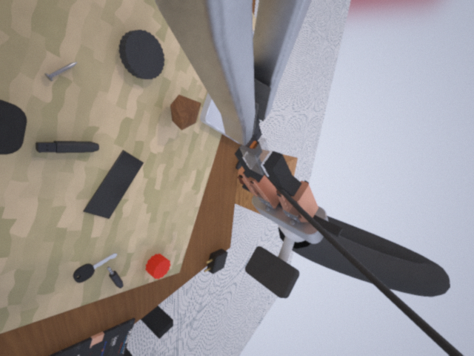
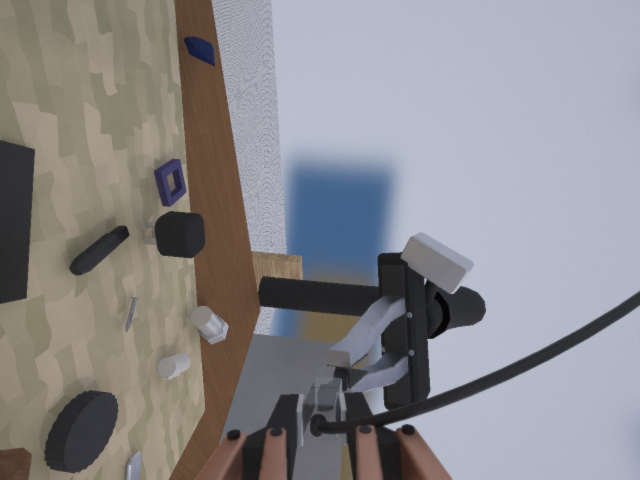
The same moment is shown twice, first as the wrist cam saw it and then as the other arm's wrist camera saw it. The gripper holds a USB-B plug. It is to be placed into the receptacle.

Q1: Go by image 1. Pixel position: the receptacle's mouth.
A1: (252, 143)

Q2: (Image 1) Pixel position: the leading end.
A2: (255, 136)

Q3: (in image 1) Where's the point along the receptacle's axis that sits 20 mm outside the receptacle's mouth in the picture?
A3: (246, 125)

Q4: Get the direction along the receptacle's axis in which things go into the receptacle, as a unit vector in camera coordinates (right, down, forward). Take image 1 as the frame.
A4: [0.28, 0.45, 0.85]

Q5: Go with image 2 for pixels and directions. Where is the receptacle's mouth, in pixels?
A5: (328, 392)

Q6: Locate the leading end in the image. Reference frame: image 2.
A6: (339, 385)

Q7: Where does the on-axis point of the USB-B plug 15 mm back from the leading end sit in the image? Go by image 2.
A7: (342, 375)

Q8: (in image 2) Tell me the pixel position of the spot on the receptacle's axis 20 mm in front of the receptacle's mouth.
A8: (333, 378)

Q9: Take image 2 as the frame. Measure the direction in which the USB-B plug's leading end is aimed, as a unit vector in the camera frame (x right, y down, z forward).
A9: [-0.16, -0.06, -0.99]

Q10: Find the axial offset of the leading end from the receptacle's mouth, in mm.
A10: 11.0

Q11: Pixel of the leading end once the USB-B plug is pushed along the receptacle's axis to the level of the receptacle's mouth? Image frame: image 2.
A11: (337, 393)

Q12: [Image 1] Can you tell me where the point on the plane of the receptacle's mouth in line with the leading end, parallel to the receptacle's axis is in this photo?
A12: (258, 145)

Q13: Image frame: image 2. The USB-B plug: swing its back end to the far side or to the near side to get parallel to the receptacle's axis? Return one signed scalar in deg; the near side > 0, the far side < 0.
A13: 0

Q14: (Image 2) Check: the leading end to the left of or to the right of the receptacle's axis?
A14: Right
